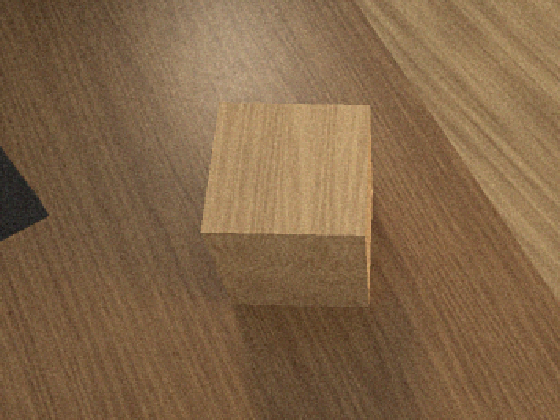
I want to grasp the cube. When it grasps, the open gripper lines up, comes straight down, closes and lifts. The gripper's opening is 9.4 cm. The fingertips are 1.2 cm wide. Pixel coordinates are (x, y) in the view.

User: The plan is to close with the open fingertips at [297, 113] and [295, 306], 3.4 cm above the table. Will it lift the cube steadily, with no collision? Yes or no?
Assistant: Yes
